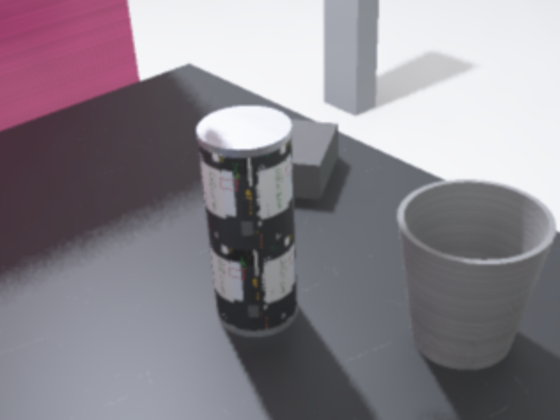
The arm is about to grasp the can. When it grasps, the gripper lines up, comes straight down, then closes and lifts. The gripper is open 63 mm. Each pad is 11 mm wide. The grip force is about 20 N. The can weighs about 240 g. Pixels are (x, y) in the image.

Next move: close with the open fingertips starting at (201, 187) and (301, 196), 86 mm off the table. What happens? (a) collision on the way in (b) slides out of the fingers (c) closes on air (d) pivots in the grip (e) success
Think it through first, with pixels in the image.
Way in: clear.
The fingers overlap it by 48 mm from their tips.
Width at the pads: 51 mm
Once gripped, the pads press on it about 10° from head-on.
Weight: about 240 g
Center of mass: (251, 225), 10 mm horizontally from the middle of where it's gripped
The pads can hold that.
Answer: e
